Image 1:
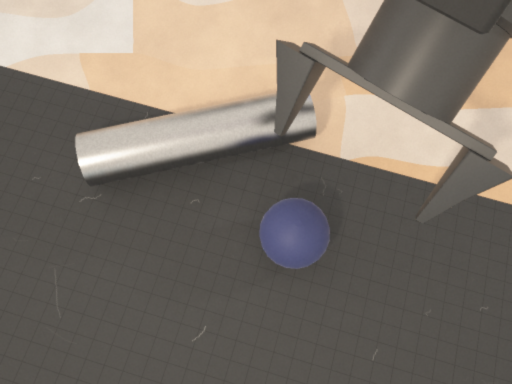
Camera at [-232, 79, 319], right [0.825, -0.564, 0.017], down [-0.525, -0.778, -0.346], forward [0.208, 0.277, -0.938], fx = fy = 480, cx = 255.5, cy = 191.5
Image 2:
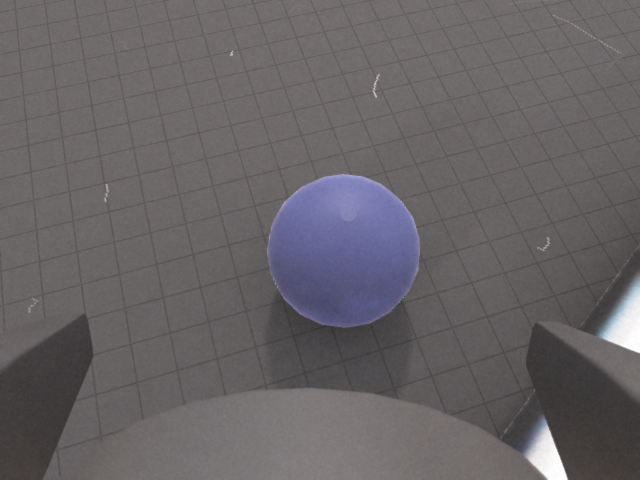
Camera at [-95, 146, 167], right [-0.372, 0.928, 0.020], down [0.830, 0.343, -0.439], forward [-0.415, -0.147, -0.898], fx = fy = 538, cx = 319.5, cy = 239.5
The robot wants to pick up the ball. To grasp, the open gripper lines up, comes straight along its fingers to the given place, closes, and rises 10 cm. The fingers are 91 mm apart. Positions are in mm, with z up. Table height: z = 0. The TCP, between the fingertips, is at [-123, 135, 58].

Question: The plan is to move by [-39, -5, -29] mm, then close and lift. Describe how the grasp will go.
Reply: It's held firmly, and lifts cleanly.

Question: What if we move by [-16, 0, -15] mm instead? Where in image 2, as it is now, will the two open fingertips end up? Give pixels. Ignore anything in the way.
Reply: [146, 293] and [519, 300]

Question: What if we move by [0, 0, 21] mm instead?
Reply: [46, 300] and [573, 310]

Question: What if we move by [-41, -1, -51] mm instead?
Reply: [213, 263] and [495, 268]

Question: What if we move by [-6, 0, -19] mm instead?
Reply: [132, 335] and [505, 341]

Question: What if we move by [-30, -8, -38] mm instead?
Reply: [168, 269] and [477, 275]
